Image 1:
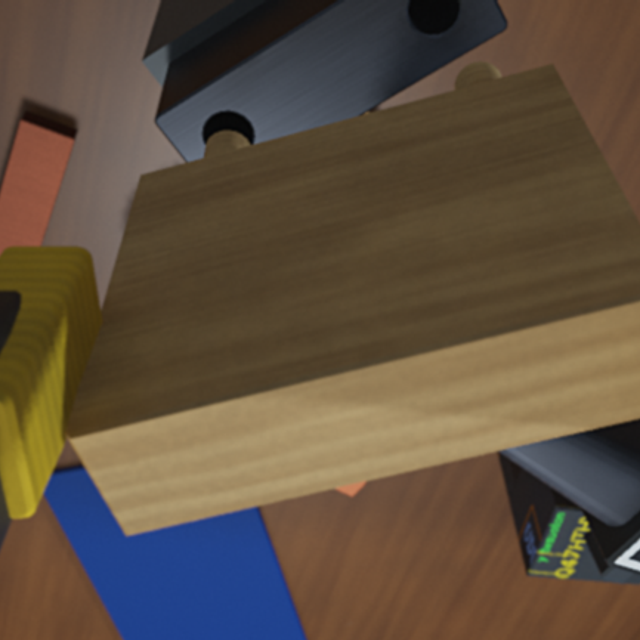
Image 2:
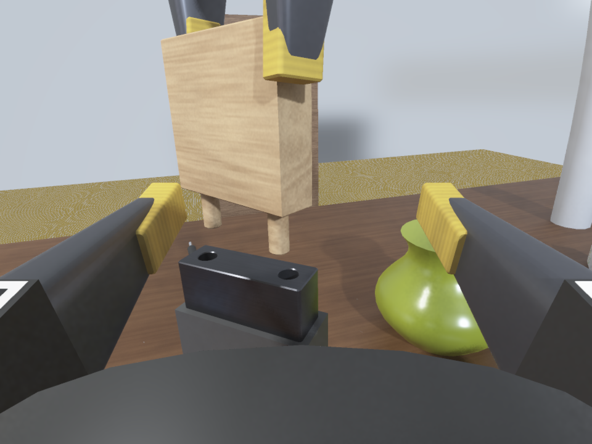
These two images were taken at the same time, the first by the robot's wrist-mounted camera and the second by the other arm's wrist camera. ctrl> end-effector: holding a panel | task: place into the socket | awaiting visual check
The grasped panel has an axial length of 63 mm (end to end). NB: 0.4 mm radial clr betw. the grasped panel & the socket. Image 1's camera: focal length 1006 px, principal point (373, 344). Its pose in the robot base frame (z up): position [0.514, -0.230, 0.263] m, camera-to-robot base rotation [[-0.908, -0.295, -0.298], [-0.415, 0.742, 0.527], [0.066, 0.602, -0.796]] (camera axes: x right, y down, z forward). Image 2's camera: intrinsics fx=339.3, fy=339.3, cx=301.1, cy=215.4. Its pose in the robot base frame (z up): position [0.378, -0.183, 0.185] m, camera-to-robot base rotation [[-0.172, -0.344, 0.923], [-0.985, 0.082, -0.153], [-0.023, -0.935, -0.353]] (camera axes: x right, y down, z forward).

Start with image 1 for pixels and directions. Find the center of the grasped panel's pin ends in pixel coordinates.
(351, 117)
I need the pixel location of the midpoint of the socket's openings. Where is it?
(328, 74)
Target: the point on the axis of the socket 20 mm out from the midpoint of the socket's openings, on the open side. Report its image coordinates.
(332, 136)
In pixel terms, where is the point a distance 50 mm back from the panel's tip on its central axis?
(371, 335)
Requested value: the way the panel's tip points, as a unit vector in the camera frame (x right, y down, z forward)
[-0.05, -0.59, 0.81]
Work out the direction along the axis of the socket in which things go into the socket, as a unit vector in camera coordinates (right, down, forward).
[-0.07, -0.60, 0.80]
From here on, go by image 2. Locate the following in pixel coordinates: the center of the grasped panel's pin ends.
(243, 237)
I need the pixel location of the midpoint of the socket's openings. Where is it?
(245, 264)
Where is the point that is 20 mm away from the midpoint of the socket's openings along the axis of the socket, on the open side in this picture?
(241, 212)
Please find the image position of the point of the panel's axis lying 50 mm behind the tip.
(230, 80)
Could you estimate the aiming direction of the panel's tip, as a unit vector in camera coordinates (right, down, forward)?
[0.02, 0.94, 0.34]
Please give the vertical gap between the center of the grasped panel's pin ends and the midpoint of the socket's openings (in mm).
11.9 mm
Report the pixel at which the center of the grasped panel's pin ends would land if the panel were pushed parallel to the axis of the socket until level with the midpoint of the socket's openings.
(246, 268)
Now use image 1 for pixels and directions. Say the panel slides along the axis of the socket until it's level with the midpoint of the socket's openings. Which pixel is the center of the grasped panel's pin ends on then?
(347, 82)
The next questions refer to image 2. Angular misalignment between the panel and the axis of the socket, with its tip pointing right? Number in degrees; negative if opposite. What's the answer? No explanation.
-1
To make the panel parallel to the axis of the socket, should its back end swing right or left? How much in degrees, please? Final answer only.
left, 1°
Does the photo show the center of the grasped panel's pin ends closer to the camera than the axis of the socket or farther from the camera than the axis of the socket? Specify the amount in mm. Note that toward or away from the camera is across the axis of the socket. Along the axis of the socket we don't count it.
closer, 3.0 mm
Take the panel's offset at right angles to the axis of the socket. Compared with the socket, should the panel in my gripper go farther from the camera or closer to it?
It should go farther from the camera.
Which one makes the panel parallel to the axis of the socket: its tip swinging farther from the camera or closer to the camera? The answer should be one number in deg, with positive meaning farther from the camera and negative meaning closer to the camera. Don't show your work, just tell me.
1
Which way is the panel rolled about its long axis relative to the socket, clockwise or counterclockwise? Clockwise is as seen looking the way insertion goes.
clockwise
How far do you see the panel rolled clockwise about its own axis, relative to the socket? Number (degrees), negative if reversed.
16
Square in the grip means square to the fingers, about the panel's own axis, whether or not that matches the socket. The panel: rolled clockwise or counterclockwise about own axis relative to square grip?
counterclockwise
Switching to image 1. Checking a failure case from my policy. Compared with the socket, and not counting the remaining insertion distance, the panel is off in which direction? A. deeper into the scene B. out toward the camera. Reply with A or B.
A
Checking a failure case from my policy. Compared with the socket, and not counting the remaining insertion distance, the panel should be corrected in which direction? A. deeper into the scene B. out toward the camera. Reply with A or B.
B
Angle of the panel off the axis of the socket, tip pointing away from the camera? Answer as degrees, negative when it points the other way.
1
